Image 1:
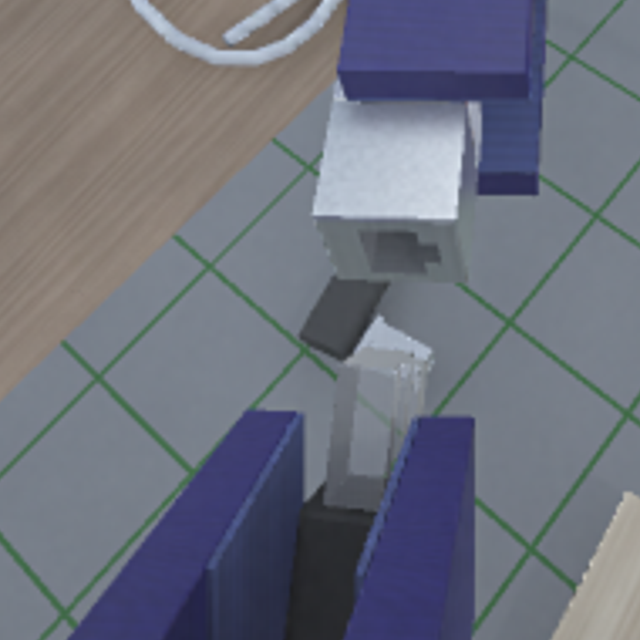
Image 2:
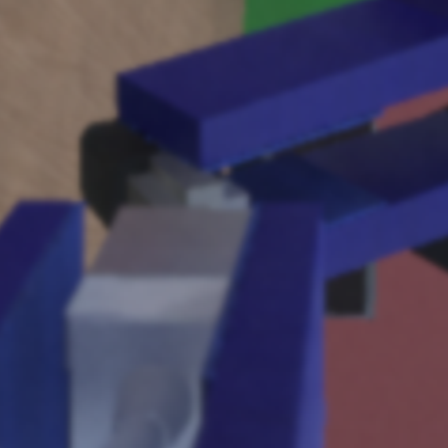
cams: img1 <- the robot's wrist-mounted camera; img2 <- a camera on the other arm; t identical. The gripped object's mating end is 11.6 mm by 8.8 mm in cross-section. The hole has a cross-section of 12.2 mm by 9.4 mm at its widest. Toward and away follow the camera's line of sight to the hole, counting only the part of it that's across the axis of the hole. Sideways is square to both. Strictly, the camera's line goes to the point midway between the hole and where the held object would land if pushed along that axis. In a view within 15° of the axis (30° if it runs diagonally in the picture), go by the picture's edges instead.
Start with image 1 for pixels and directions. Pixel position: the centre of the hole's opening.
(393, 252)
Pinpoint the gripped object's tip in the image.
(378, 357)
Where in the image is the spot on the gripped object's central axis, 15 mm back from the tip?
(363, 494)
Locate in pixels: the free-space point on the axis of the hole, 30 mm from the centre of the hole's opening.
(358, 520)
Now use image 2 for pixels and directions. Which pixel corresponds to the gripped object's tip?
(206, 231)
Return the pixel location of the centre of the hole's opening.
(199, 278)
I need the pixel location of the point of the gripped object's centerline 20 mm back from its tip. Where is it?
(157, 182)
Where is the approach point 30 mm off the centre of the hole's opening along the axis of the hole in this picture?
(238, 168)
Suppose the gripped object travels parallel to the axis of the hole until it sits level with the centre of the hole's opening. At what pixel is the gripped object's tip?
(187, 281)
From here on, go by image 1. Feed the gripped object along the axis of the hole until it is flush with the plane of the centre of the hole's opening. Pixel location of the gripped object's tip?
(391, 257)
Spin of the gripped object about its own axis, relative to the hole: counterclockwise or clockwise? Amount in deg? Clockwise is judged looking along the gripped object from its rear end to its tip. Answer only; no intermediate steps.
0°
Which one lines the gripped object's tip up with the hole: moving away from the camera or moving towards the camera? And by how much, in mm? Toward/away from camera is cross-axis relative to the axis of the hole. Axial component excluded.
1.4 mm towards
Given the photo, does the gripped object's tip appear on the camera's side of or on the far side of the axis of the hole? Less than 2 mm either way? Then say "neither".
neither
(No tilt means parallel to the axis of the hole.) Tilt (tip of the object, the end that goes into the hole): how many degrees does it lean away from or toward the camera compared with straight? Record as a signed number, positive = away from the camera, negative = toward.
-30°
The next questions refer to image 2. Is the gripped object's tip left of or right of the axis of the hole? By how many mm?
1.2 mm left
